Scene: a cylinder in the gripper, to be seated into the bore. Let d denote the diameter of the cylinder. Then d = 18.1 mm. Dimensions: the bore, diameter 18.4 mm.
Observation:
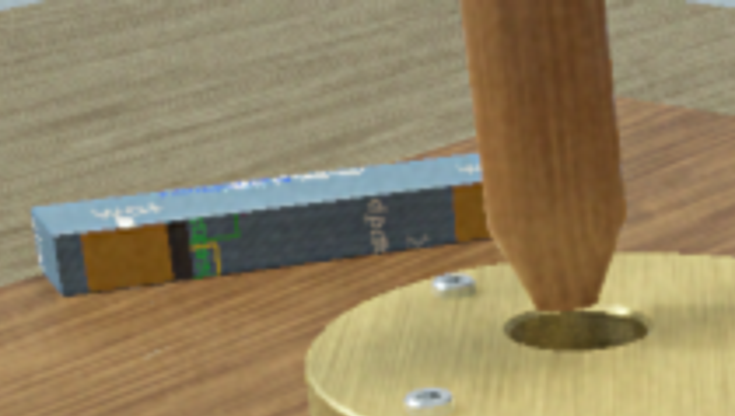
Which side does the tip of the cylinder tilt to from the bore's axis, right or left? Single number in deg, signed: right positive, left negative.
3.8
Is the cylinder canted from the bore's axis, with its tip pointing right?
Yes
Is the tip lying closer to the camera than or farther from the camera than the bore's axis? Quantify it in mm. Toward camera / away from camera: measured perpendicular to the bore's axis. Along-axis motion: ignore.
Farther, 1.1 mm
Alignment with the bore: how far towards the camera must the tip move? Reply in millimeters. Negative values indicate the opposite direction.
1.1
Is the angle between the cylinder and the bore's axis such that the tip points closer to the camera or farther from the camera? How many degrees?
Closer, 6.3°
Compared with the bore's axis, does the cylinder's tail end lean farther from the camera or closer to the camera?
Farther
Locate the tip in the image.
(566, 304)
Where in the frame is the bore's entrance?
(578, 326)
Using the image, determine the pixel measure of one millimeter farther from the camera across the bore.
2.4
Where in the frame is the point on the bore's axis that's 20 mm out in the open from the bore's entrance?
(571, 173)
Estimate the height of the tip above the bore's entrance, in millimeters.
2.7 mm
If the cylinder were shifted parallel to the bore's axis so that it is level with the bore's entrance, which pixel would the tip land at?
(567, 324)
